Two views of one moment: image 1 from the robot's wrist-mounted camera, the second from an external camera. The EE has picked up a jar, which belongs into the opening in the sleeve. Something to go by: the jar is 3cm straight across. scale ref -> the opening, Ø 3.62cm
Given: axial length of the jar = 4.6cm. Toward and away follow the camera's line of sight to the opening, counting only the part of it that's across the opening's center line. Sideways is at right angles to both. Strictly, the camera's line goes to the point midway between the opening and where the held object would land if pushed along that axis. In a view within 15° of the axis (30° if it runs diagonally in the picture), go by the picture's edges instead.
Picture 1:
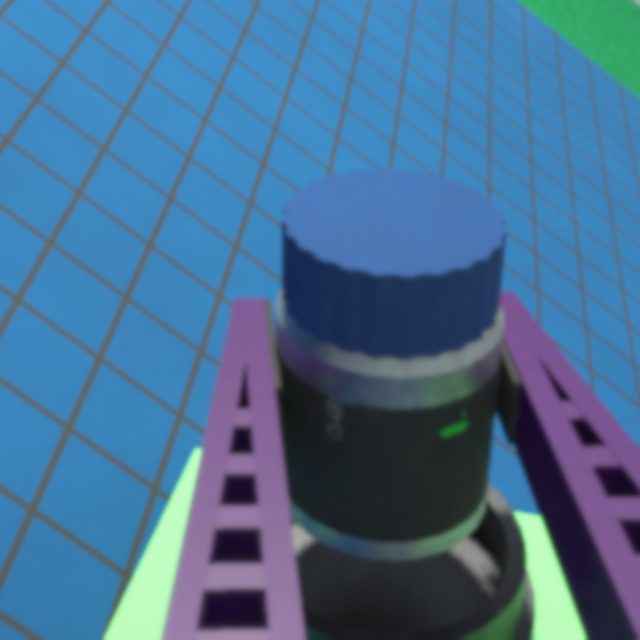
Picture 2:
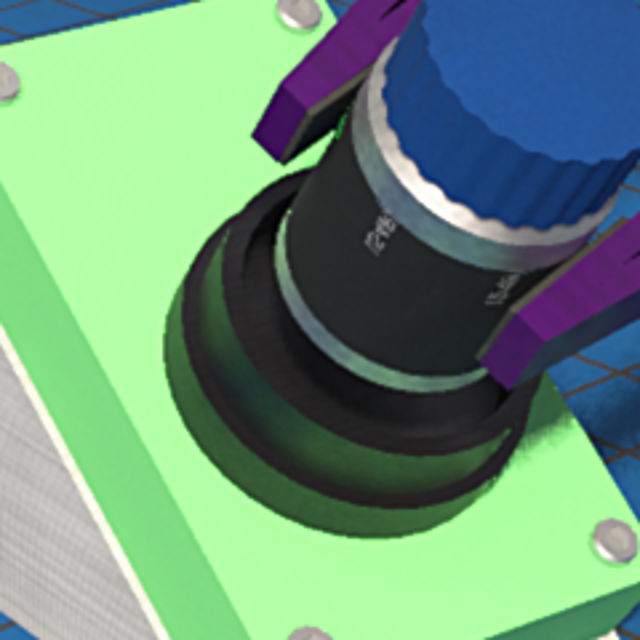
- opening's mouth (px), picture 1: (379, 532)
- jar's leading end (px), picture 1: (378, 493)
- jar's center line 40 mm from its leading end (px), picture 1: (390, 255)
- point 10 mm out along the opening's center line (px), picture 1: (382, 478)
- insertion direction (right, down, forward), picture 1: [0.03, 0.91, 0.42]
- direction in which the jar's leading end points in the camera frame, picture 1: [0.03, 0.91, 0.42]
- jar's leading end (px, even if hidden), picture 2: (391, 290)
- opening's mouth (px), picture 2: (386, 305)
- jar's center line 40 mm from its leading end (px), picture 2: (528, 83)
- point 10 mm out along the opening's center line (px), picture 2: (417, 258)
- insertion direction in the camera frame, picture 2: [-0.33, 0.47, 0.82]
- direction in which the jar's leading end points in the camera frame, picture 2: [-0.33, 0.47, 0.82]
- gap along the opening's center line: 5.4 mm
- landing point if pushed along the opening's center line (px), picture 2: (375, 315)
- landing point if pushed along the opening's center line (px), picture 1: (377, 521)
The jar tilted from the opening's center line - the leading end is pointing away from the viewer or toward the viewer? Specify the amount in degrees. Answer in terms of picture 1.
0°
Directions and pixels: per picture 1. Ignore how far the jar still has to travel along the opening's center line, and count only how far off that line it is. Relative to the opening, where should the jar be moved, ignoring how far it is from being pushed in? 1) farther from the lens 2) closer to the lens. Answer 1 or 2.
2
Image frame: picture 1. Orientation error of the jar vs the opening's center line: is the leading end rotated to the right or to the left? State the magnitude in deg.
0°
